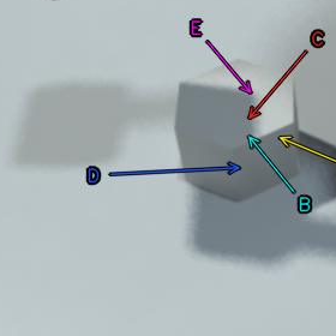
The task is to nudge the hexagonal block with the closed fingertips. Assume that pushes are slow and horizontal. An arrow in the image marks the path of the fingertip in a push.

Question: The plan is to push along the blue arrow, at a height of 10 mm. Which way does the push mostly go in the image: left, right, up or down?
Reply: right

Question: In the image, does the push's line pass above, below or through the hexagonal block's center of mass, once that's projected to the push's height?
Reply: Below it

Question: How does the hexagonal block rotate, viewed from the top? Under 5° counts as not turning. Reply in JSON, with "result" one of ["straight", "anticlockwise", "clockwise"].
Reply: {"result": "anticlockwise"}
